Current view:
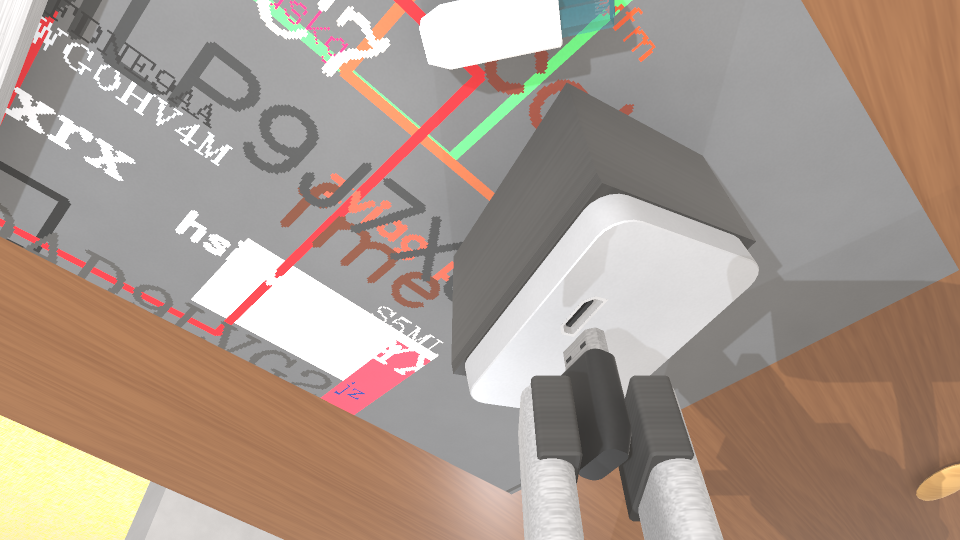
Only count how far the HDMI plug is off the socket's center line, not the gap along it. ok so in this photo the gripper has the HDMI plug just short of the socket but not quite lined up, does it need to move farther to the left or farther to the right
farther to the right
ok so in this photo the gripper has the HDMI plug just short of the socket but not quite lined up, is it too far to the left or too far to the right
too far to the left
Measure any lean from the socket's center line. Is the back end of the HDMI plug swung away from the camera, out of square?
No
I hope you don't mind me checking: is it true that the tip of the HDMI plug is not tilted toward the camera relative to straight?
Yes
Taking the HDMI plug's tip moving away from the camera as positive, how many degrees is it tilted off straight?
10°
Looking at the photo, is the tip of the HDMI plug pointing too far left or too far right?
It's pointing too far right.
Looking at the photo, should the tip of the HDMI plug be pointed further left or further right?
It should be pointed further left.
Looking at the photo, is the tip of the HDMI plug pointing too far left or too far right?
It's pointing too far right.
